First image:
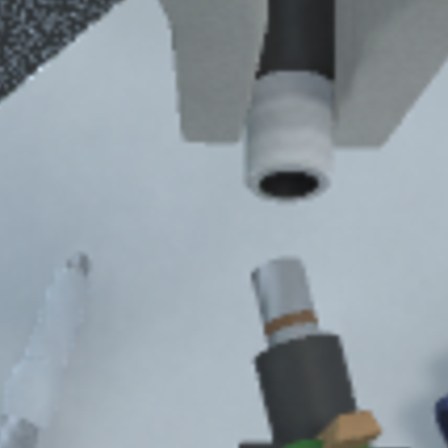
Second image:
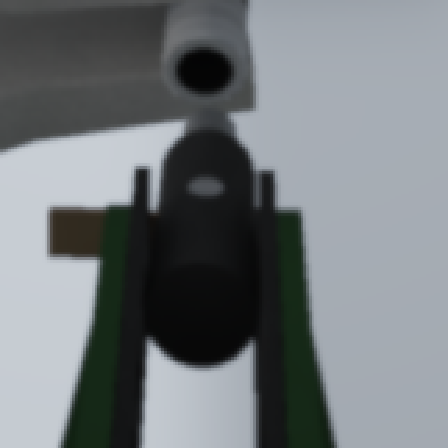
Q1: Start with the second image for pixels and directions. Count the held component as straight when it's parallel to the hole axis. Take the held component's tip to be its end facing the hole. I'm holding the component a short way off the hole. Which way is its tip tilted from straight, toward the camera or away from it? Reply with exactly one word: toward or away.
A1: away
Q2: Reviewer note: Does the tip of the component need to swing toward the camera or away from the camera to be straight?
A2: The tip needs to swing 14° toward the camera.
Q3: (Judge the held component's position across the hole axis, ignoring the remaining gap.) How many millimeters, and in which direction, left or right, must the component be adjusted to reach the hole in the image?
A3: 0.9 mm, left
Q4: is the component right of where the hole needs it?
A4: yes
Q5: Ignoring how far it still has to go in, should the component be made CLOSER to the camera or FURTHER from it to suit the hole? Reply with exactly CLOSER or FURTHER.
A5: CLOSER
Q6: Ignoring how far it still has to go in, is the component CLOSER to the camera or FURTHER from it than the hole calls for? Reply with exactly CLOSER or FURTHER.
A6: FURTHER
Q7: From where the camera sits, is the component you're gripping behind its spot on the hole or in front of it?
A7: Behind
